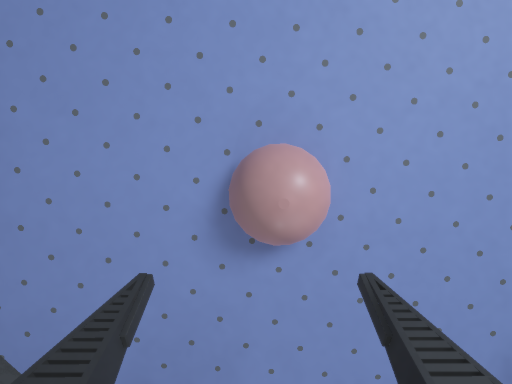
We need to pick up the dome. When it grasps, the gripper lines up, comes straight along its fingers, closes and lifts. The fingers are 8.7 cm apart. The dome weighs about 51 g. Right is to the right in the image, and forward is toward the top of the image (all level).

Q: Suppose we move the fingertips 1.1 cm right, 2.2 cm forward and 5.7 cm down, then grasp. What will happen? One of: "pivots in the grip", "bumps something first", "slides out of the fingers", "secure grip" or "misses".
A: slides out of the fingers

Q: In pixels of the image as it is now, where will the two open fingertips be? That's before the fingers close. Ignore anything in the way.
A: (202, 203) and (345, 203)

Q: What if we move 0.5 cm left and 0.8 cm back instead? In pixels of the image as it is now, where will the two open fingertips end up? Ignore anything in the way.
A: (143, 297) and (345, 296)

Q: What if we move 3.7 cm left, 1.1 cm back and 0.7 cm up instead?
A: (59, 312) and (273, 312)
